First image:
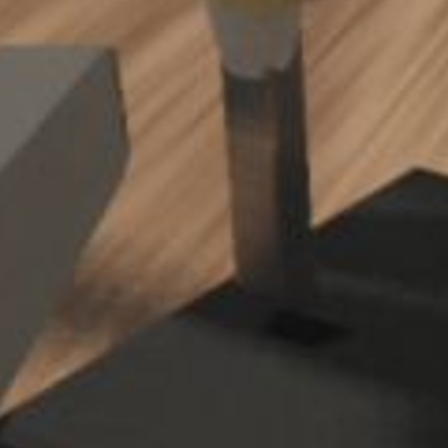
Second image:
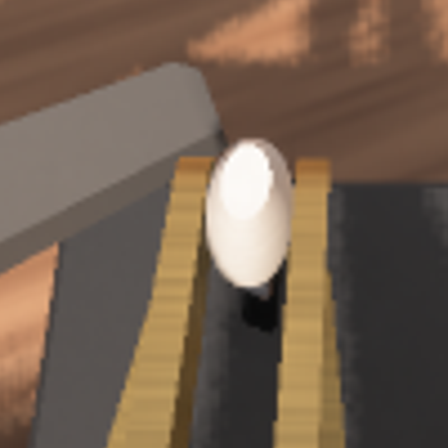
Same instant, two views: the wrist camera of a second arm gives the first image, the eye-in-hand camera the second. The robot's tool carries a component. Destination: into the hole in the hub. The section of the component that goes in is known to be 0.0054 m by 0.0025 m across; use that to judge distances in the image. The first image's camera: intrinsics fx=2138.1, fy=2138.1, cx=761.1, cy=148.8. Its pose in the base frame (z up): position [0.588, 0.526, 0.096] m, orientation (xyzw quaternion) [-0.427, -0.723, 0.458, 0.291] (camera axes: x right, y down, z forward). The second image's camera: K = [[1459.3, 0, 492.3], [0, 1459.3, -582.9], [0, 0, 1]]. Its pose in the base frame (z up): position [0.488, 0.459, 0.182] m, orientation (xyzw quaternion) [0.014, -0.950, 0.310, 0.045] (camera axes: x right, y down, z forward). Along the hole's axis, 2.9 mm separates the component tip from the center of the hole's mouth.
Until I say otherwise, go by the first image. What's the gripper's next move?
Move the component 2 mm right and 1 mm towards the camera. Then slide it straight in.
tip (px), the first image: [271, 284]
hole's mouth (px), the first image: [302, 328]
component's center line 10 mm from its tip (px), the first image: [262, 140]
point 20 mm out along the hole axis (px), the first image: [282, 38]
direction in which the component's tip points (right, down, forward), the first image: [-0.04, 0.92, 0.40]
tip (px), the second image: [258, 263]
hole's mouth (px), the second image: [261, 292]
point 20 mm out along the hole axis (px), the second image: [253, 266]
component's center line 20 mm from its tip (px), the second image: [253, 232]
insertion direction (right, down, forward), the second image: [-0.09, 0.59, 0.80]
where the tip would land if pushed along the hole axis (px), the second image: [259, 267]
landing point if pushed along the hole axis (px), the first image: [273, 323]
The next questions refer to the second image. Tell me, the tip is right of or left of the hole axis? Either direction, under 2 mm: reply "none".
none
